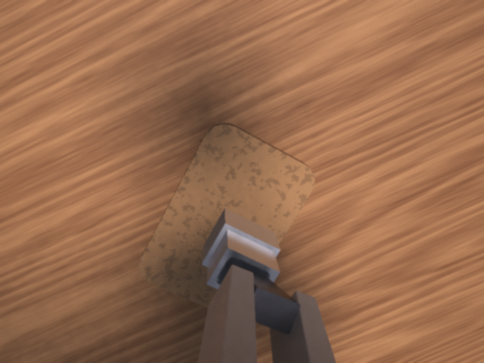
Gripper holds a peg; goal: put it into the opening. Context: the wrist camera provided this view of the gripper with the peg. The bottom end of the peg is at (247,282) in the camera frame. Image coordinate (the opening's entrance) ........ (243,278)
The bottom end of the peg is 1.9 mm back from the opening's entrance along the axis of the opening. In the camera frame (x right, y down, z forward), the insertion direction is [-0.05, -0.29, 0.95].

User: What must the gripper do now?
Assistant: Tilt the peg's tail end 10.8° to the left and 17.4° away from the viewer, pivoting on its tip. Roll it 3.0° clockwise, as seen from its tail end. Shift the peg 1.3 mm to the left and 1.1 mm toward the viewer. Then slide it straight in.
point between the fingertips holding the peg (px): (261,302)
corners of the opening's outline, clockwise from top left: (231,257), (269,275), (254,298), (216,281)
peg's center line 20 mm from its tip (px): (260,297)
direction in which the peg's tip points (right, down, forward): [-0.21, 0.02, 0.98]
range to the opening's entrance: 15.3 cm
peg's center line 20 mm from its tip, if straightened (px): (251,315)
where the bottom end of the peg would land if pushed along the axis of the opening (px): (246,280)
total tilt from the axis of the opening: 20.4°
